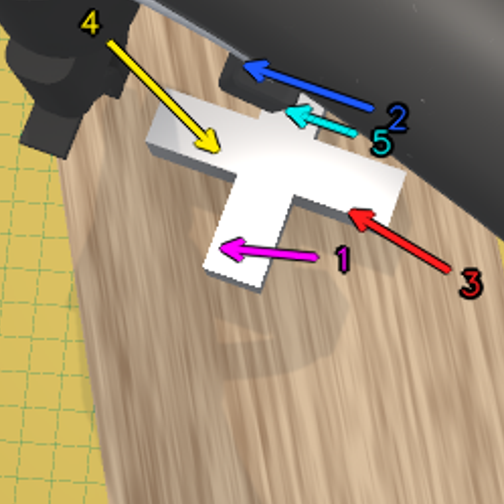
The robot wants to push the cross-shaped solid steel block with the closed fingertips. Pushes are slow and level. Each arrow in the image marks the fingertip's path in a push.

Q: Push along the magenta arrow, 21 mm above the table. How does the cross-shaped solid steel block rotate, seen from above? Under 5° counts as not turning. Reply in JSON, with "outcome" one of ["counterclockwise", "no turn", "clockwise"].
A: {"outcome": "clockwise"}
